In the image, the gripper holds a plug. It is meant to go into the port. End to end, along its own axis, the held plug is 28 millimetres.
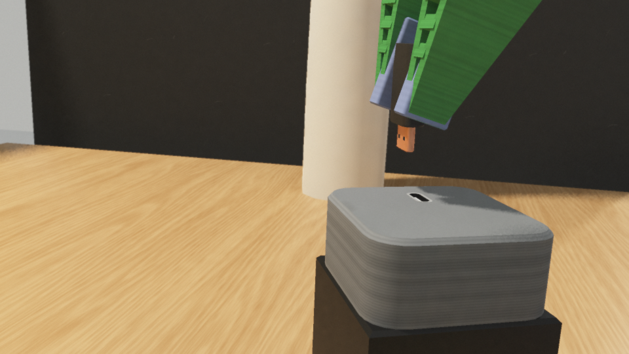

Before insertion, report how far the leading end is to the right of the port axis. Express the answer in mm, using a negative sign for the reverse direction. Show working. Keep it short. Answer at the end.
Leading end at [405, 149], port at [419, 197]
Gap along the axis ≈ 11.3 mm
Pushed straight in, it lands at [402, 188]
Its miss has a component of 17.6 px left
Scale that way ≈ 3.72 px/mm
Offset = 17.6 / 3.72 = 4.7 mm
Answer: -4.7

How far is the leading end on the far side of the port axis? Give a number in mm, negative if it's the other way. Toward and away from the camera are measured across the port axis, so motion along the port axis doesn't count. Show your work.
Leading end at [405, 149], port at [419, 197]
Gap along the axis ≈ 11.3 mm
Pushed straight in, it lands at [402, 188]
Its miss has a component of 7.4 px to the far side
Scale that way ≈ 0.85 px/mm
Offset = 7.4 / 0.85 = 8.7 mm
Answer: 8.7

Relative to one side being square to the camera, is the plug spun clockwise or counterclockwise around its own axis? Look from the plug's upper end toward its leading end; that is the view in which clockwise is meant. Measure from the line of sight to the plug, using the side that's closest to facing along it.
counterclockwise
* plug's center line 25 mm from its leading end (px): [411, 56]
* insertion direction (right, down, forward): [-0.04, 0.98, 0.22]
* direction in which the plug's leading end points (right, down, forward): [-0.03, 0.97, 0.24]
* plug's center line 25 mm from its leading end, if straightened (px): [411, 56]
